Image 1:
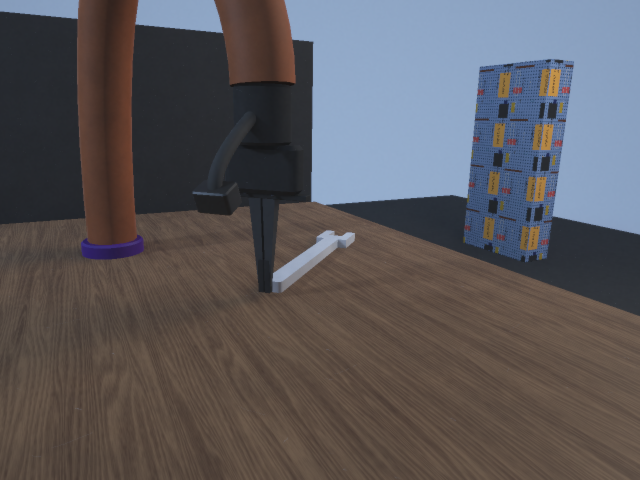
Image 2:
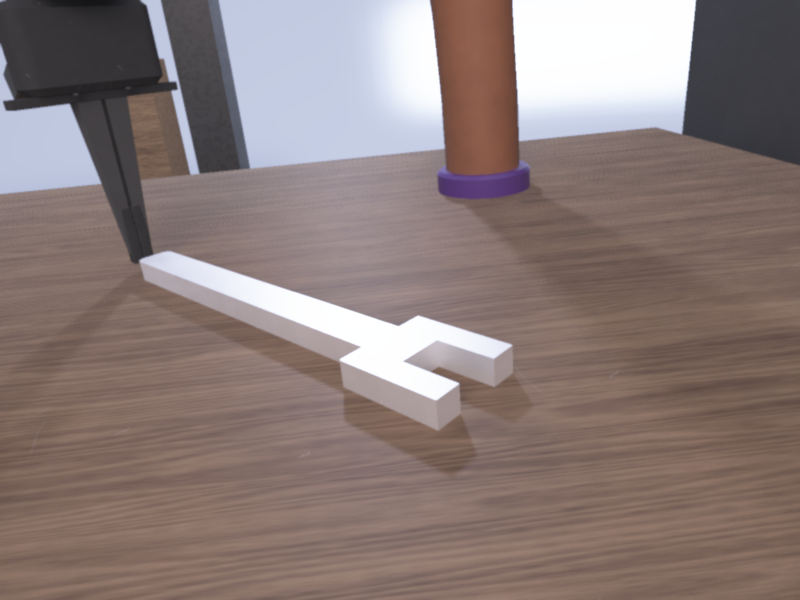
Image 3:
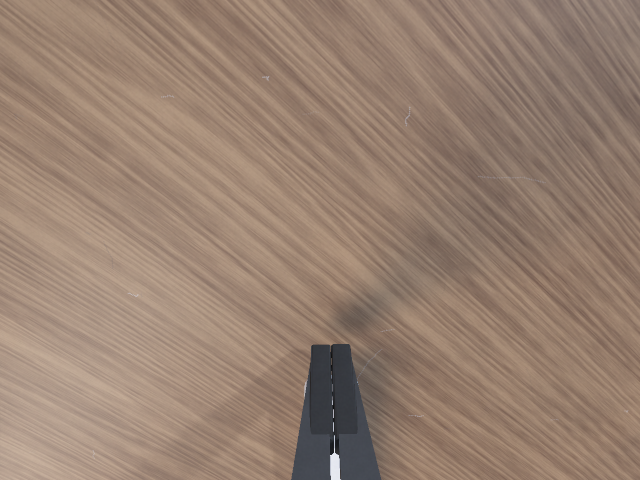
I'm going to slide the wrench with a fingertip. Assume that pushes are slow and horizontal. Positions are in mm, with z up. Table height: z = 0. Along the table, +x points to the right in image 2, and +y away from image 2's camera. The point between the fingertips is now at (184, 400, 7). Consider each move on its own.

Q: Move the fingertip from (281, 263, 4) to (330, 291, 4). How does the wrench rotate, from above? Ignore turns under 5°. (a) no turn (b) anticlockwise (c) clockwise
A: a

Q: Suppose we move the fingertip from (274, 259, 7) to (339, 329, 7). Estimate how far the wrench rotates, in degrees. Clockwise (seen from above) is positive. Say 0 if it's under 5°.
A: 29

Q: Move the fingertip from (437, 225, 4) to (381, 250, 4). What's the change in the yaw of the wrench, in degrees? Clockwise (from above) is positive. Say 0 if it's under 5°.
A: 0
